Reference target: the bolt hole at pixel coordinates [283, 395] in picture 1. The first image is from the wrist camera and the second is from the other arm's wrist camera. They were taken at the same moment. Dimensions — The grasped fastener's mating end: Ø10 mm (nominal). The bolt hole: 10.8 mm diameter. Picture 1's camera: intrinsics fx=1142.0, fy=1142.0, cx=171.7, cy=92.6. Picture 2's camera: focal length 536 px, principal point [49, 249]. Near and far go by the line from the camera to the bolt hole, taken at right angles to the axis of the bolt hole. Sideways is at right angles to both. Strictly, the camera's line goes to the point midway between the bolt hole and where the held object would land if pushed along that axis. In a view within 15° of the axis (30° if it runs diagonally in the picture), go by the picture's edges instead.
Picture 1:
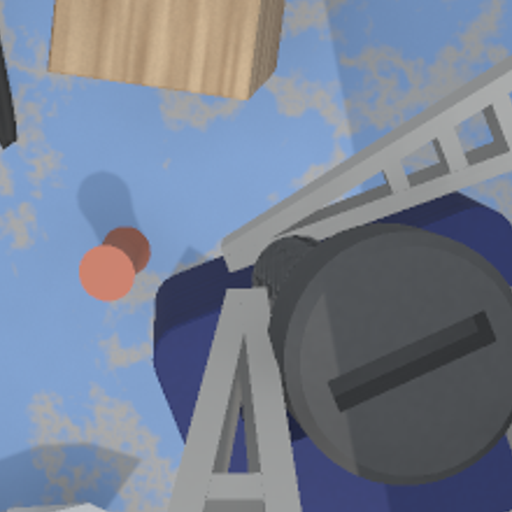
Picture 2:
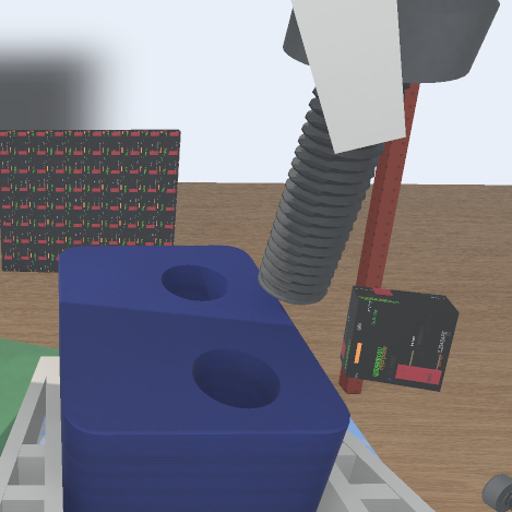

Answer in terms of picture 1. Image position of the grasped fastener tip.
[294, 278]
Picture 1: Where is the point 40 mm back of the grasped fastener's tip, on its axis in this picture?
[407, 357]
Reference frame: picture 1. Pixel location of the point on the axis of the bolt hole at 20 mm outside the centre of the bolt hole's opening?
[305, 459]
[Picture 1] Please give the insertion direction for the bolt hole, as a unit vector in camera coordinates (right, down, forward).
[-0.01, -0.04, 1.00]
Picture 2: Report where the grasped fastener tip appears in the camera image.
[290, 284]
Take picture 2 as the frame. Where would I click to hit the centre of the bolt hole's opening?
[194, 282]
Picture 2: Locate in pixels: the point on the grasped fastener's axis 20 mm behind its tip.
[332, 165]
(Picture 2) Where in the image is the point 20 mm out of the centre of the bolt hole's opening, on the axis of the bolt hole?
[211, 166]
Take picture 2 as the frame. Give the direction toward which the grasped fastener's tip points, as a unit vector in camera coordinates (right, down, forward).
[-0.01, 0.81, 0.59]
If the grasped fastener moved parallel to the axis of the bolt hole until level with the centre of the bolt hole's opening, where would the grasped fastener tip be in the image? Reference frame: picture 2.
[286, 302]
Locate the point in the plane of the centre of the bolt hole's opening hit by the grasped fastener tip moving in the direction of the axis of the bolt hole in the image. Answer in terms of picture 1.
[291, 273]
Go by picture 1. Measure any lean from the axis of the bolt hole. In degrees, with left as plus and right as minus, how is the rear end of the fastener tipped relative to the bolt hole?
-6°
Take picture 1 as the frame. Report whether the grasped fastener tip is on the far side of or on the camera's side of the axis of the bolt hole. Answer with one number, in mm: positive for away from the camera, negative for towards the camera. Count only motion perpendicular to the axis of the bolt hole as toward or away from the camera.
-12.5
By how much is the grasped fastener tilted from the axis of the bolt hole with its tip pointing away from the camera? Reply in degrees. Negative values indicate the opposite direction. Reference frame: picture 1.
1
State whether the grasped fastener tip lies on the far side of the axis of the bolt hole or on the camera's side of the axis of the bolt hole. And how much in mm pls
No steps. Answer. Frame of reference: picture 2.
camera's side, 0.6 mm
